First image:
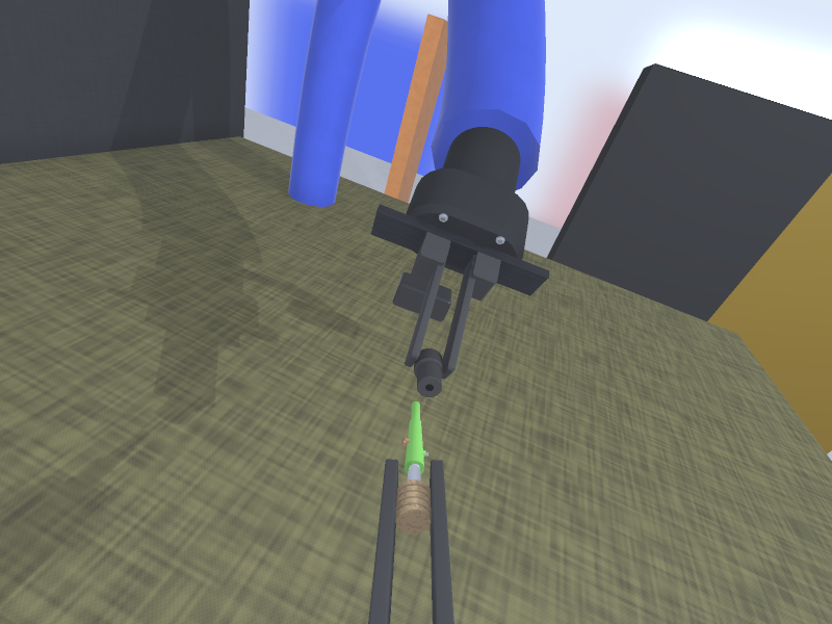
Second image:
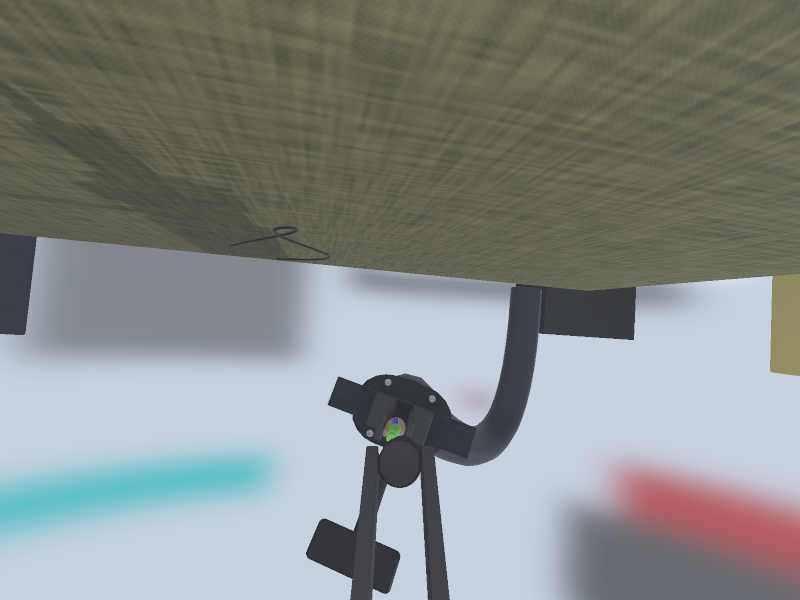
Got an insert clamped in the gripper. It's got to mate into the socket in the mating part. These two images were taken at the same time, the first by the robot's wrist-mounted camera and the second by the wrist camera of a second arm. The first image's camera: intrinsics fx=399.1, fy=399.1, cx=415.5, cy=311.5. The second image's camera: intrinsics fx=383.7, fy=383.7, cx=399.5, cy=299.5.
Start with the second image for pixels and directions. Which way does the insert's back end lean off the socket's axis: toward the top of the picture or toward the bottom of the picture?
Down
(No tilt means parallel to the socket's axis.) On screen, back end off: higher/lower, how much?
Lower, 3°
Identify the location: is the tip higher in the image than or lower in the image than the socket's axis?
Higher
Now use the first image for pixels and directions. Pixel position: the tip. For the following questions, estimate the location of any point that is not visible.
(415,404)
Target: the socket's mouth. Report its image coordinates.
(429,387)
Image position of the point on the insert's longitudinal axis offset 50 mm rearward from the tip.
(413,499)
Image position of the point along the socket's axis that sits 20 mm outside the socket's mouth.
(430,416)
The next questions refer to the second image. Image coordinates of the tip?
(390,438)
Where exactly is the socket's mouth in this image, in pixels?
(402,450)
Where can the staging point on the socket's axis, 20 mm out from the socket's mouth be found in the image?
(404,442)
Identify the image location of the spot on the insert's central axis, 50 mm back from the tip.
(395,428)
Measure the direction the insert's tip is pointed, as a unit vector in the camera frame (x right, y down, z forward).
[-0.03, -0.24, -0.97]
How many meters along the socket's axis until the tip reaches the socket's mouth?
0.0116 m
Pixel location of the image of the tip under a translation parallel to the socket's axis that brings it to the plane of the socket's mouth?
(388,443)
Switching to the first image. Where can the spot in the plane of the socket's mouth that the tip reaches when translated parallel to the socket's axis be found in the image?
(416,388)
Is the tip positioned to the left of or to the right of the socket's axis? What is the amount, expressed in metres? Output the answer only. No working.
Left, 0.0061 m
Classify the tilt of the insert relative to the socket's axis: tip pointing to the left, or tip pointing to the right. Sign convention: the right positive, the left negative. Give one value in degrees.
0
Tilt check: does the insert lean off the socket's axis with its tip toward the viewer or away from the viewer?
Away
